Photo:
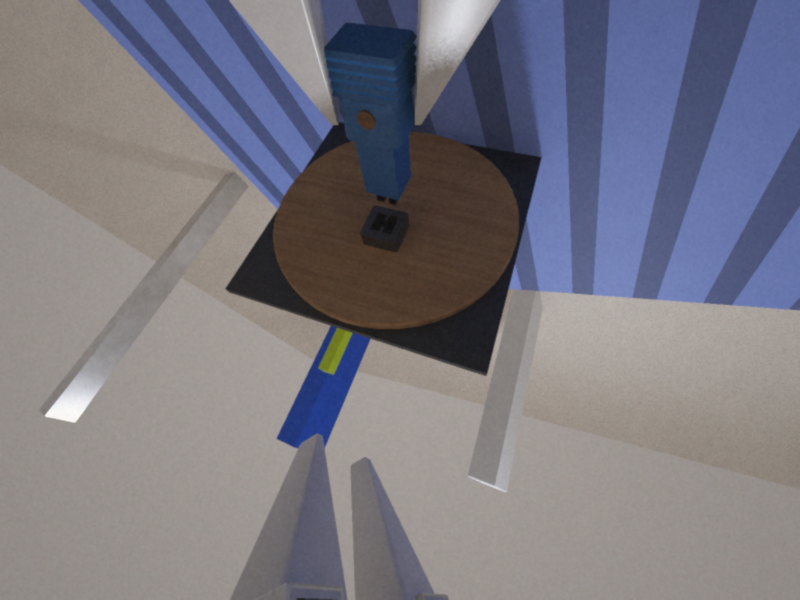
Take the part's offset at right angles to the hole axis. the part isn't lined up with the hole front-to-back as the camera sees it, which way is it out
back, away from the camera

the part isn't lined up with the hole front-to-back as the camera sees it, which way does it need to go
forward, toward the camera

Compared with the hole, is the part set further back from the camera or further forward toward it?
Further back

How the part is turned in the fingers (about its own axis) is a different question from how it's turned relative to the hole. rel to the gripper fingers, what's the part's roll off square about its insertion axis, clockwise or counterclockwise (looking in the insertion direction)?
clockwise

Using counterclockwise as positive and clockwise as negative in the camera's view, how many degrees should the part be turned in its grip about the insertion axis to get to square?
+22°

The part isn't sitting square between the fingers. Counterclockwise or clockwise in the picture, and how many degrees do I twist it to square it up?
Counterclockwise, 22°

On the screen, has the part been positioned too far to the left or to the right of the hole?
It has been positioned too far to the right.

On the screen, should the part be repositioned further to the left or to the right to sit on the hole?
It should be repositioned further to the left.
